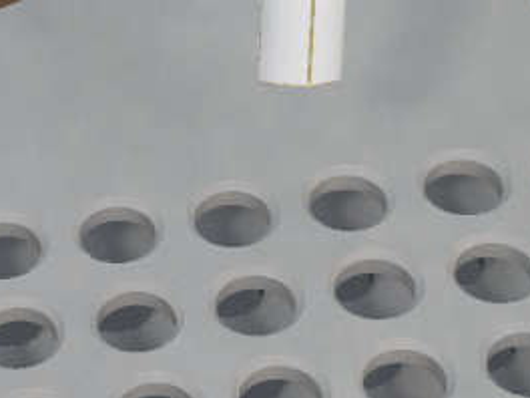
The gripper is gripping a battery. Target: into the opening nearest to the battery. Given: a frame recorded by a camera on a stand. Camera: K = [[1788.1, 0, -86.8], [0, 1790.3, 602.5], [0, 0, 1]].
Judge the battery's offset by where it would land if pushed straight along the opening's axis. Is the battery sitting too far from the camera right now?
Yes
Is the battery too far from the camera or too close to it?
Too far from the camera, by 4.4 mm.
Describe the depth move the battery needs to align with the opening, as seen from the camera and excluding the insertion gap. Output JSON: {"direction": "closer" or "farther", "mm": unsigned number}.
{"direction": "closer", "mm": 4.4}
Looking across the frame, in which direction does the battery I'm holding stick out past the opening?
To the right.
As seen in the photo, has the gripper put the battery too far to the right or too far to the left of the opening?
It has put it too far to the right.
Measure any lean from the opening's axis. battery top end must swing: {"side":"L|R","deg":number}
{"side":"R","deg":3}
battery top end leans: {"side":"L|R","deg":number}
{"side":"L","deg":3}
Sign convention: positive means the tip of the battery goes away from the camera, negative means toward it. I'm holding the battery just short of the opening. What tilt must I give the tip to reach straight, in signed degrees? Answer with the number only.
33
